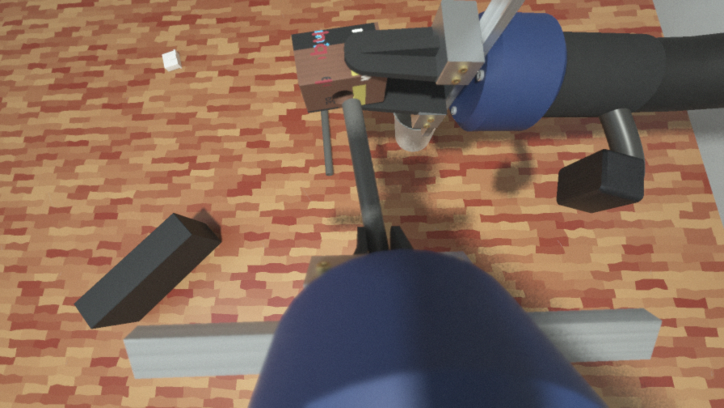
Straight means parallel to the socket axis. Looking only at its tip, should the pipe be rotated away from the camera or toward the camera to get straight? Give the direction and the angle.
Toward the camera, 1.9°
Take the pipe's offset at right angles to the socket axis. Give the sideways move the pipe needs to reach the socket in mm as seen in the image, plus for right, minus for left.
-3.6 mm
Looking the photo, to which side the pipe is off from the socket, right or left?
Right
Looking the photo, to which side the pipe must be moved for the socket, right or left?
Left
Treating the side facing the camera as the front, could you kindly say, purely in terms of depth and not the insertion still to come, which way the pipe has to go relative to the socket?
Toward the back
